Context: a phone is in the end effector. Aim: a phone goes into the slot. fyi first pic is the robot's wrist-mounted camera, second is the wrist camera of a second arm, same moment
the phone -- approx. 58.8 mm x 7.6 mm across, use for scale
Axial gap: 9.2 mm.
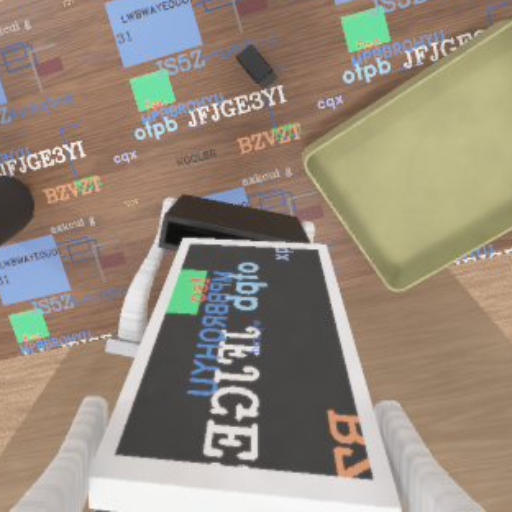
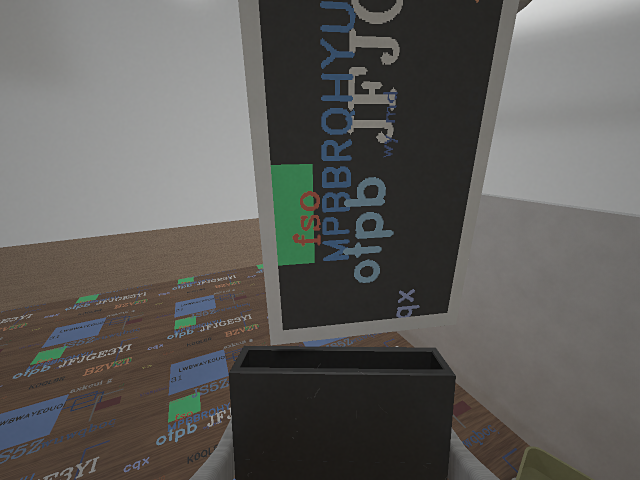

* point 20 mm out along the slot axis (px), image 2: (340, 298)
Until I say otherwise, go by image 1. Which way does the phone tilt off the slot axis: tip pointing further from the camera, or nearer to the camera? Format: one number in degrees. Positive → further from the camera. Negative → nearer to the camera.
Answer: -11
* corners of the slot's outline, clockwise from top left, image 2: (248, 349), (431, 350), (443, 369), (239, 366)
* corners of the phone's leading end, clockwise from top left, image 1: (183, 237), (326, 244), (325, 261), (183, 254)
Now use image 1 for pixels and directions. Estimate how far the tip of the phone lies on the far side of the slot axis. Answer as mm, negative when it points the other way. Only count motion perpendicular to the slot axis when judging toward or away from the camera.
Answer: -2
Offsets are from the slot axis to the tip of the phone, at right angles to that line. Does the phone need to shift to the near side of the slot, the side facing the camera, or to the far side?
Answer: far
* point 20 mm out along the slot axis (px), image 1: (232, 260)
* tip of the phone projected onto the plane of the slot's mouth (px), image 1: (253, 243)
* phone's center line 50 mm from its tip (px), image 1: (249, 326)
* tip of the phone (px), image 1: (253, 249)
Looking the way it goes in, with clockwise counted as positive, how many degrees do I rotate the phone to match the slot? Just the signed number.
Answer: +10
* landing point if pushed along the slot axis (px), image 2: (363, 353)
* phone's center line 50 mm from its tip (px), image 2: (372, 165)
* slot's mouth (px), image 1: (234, 246)
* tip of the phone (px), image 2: (364, 326)
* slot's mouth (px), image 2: (340, 358)
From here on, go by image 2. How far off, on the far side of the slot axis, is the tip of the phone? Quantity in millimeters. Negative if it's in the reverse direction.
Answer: 4
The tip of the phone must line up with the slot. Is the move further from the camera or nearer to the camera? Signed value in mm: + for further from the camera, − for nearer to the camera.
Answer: -4
